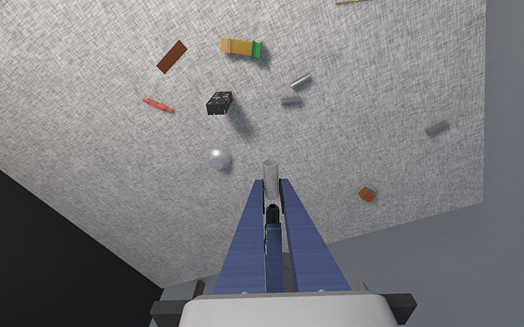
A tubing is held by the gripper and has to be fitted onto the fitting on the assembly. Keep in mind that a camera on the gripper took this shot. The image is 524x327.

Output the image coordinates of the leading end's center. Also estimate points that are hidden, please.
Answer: (272, 195)
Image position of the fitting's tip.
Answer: (272, 206)
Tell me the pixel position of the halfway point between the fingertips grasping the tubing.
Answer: (271, 184)
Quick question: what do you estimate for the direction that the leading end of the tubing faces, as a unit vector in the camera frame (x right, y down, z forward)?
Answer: [0.08, 0.86, 0.51]
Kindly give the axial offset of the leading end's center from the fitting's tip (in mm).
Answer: 14.9 mm
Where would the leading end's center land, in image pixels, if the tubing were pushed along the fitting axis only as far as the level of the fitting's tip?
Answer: (272, 207)
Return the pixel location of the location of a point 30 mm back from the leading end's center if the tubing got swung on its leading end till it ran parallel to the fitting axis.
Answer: (272, 167)
